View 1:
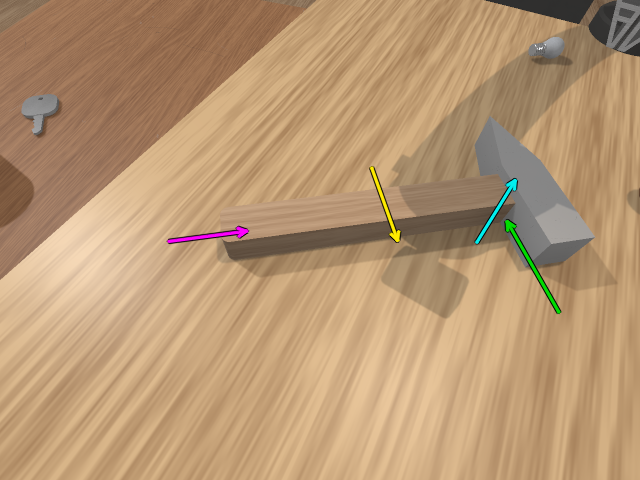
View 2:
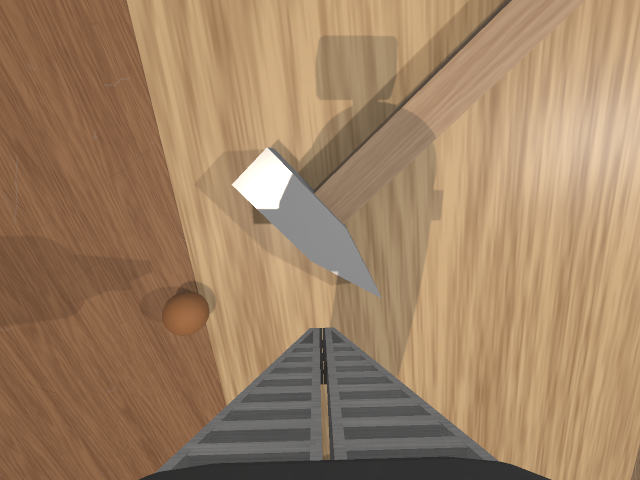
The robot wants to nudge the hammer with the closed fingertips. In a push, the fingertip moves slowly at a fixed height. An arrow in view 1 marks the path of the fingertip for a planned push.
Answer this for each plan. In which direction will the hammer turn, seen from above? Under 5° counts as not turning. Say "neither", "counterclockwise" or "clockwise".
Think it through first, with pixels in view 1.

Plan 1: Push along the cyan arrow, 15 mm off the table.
Center of mass: (508, 198)
Path: (476, 242) to (515, 180)
Looking along the push, its line passes 3 mm left of the center of mass.
The fingertip meets that side 48° from head-on, so it slides along it, and the force ends up left of the center of mass.
That turns it clockwise.
Answer: clockwise
